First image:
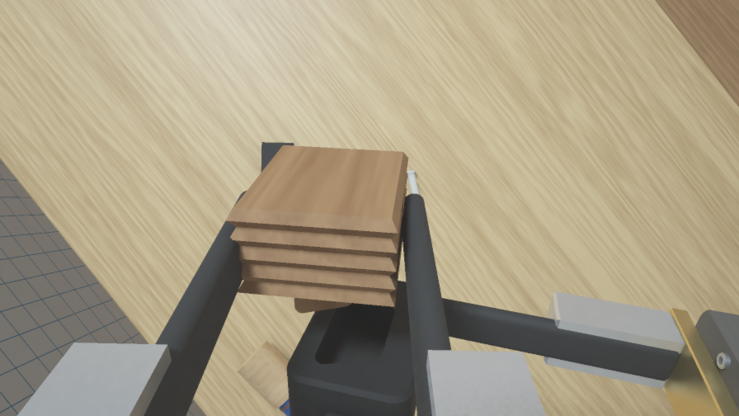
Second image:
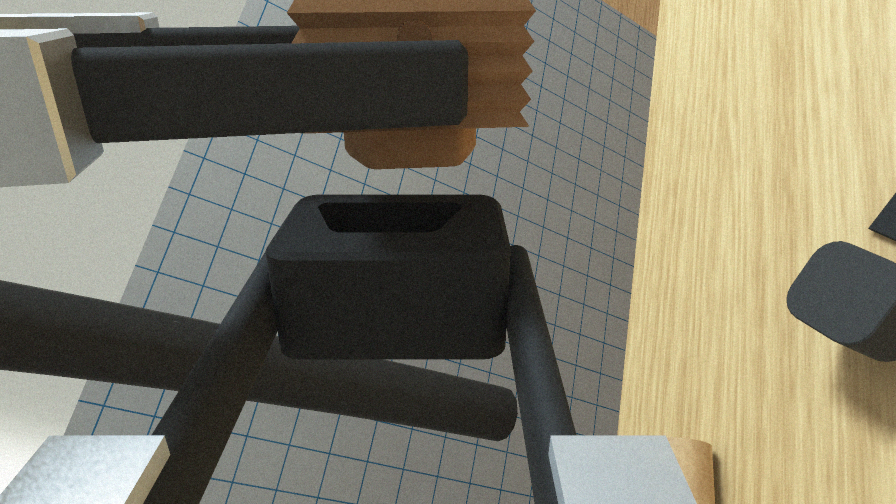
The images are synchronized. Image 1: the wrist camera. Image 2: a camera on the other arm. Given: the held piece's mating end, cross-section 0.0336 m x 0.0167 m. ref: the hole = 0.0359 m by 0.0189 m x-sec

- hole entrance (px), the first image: (359, 326)
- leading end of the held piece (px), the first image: (332, 281)
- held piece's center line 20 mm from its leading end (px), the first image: (330, 228)
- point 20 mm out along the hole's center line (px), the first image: (360, 275)
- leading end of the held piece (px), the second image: (412, 158)
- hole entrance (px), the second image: (387, 216)
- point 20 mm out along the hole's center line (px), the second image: (383, 133)
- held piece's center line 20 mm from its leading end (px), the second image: (410, 75)
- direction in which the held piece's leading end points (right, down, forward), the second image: [0.00, 0.91, 0.42]
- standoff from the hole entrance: 11 mm
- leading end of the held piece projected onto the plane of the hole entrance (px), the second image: (414, 200)
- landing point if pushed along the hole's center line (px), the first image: (333, 308)

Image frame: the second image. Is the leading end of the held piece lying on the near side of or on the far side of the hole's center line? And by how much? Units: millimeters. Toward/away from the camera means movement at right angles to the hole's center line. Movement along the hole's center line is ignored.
far side, 10 mm

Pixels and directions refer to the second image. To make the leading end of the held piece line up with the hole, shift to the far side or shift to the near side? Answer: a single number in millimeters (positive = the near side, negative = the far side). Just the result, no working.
+10

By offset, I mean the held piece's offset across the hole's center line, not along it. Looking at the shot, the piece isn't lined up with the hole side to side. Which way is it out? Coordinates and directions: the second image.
Right

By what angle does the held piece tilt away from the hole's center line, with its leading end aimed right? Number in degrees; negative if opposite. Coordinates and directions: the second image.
0

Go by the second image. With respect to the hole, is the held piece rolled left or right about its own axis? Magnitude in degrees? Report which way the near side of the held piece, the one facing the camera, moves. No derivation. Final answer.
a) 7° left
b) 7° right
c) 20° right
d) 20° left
b

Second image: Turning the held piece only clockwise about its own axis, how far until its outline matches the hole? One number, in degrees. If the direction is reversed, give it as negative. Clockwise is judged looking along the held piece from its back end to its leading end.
+7

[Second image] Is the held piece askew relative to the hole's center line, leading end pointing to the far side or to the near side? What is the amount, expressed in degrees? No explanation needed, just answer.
near side, 1°
